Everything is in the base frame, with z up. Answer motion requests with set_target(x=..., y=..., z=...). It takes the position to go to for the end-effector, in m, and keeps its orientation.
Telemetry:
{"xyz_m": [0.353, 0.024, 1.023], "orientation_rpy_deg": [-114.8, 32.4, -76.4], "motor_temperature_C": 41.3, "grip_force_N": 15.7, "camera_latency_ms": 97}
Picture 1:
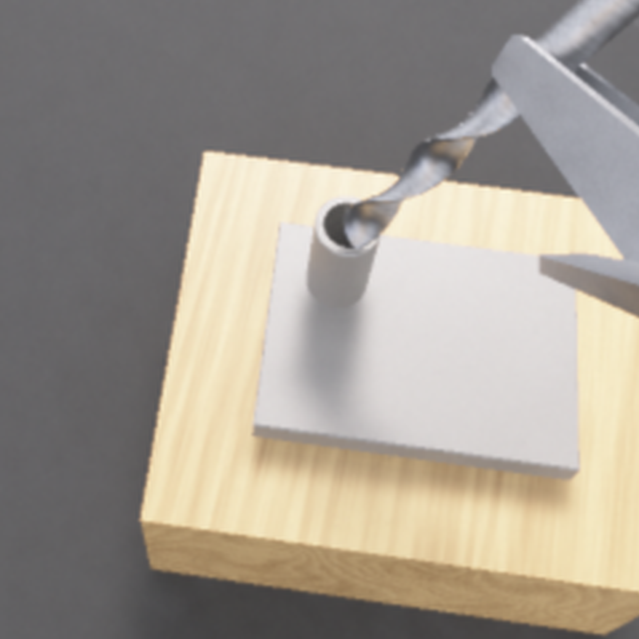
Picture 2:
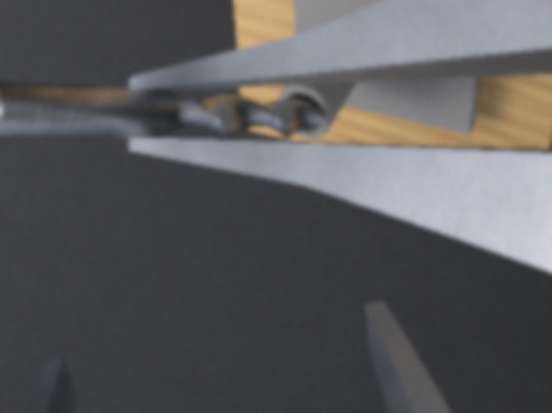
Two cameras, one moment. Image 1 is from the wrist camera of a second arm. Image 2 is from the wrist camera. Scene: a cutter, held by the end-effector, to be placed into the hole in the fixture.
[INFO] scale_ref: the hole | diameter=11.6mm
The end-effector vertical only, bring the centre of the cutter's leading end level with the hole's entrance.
set_target(x=0.353, y=0.024, z=1.020)

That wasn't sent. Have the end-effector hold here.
set_target(x=0.353, y=0.024, z=1.023)
